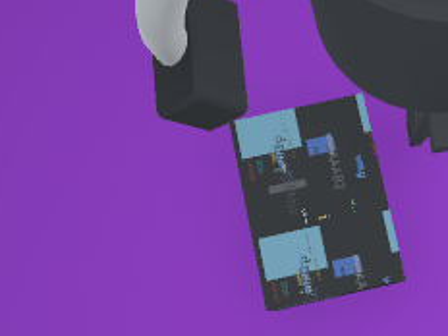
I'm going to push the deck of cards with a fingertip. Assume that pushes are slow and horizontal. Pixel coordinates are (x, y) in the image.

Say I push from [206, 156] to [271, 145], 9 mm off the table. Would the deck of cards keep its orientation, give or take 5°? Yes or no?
No
